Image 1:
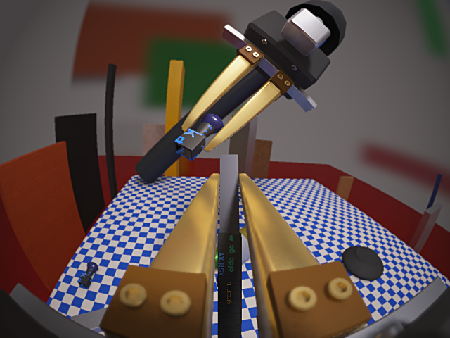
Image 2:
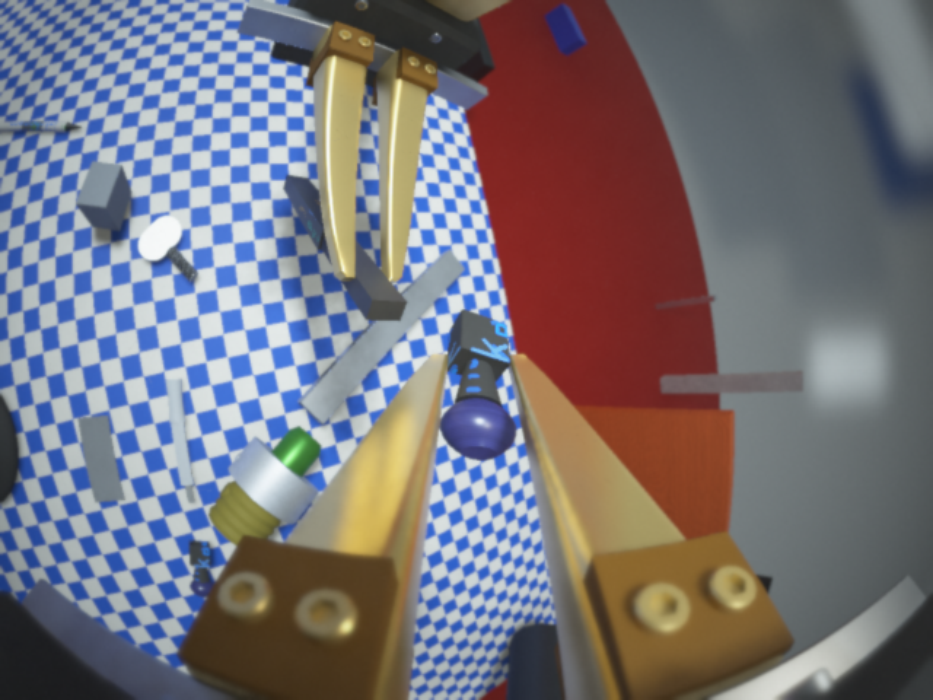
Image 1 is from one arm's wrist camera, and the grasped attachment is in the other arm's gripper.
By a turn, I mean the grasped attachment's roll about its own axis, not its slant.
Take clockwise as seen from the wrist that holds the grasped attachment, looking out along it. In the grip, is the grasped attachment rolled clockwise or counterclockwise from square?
Clockwise
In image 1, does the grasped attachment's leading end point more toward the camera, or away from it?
Toward
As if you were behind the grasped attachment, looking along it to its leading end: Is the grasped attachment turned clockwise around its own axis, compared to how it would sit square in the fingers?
Yes
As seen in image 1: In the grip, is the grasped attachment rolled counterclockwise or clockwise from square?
Counterclockwise
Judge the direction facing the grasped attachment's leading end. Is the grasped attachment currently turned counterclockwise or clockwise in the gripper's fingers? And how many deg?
Counterclockwise, 24°
